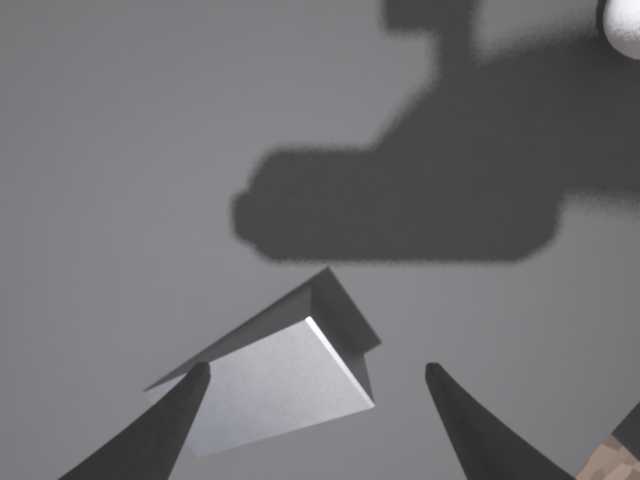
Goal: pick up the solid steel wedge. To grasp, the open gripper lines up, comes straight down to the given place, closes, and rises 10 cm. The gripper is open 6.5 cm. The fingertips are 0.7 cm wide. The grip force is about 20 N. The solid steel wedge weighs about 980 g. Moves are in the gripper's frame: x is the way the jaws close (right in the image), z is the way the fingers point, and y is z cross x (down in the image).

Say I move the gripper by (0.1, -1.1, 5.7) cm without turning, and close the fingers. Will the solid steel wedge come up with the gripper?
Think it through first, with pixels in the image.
Open fingertips: (245, 278) and (394, 279)
Their height above the table: 2.6 cm
Way in: clear.
Between the pads: nothing. They close 0.6 cm to the side of it.
Answer: No

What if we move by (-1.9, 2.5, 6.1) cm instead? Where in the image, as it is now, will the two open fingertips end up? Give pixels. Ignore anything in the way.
(207, 348) and (348, 349)

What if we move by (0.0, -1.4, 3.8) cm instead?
(234, 285) and (402, 285)
